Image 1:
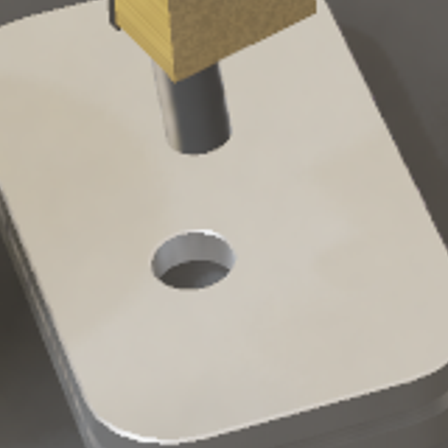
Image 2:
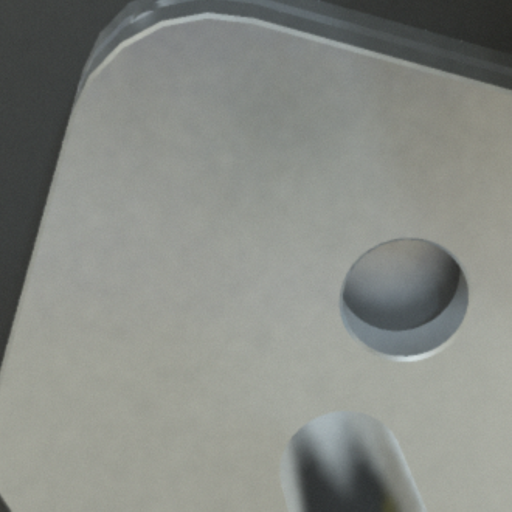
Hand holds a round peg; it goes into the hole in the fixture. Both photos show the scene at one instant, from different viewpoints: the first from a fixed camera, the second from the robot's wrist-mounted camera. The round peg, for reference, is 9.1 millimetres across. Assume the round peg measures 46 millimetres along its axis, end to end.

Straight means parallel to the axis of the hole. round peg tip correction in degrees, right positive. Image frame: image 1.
-3
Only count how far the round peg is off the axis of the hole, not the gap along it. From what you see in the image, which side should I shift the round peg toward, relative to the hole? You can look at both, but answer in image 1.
The left
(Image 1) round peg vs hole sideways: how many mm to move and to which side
3.1 mm, left
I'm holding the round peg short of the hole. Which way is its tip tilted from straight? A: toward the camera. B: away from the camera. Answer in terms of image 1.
A
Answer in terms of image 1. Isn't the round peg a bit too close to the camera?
Yes
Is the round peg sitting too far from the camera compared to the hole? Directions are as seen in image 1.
No
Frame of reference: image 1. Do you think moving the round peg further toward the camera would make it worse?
Yes
